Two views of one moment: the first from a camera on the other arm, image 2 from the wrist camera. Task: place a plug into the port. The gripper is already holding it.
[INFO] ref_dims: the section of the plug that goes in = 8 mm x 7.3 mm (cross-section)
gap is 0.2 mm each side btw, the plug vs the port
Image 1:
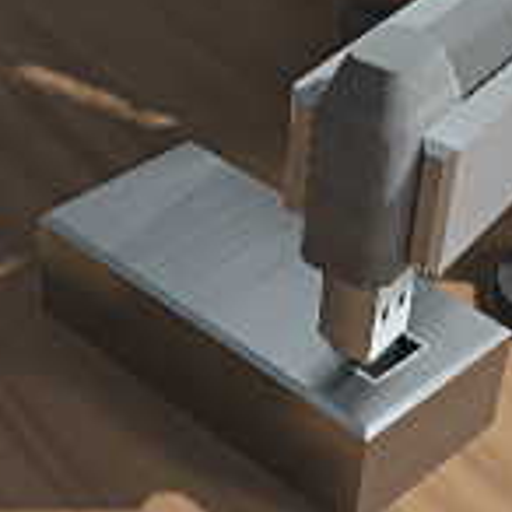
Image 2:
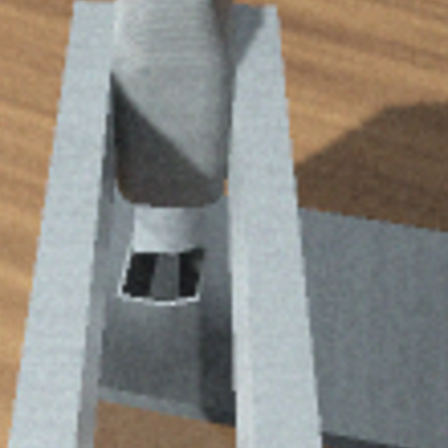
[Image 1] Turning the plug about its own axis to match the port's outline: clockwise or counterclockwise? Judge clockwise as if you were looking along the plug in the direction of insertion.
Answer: clockwise

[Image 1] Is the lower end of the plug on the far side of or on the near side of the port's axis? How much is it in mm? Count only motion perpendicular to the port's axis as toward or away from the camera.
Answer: 2.5 mm to the near side

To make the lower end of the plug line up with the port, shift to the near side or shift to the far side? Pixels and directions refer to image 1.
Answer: far side

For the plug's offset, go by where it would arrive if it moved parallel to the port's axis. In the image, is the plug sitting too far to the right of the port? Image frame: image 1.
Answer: No

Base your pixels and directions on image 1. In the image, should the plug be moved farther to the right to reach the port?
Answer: Yes
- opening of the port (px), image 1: (373, 346)
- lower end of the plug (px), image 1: (358, 334)
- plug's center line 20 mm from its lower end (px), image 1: (378, 182)
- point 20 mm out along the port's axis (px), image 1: (393, 200)
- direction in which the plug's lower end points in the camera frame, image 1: [-0.07, 0.72, 0.69]
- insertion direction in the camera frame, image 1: [-0.07, 0.72, 0.69]
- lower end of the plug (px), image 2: (170, 222)
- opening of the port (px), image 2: (165, 266)
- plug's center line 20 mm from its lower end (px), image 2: (173, 93)
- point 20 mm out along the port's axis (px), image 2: (167, 142)
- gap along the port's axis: 3.5 mm
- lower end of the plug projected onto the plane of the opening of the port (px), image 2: (170, 242)
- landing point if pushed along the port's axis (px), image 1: (355, 358)
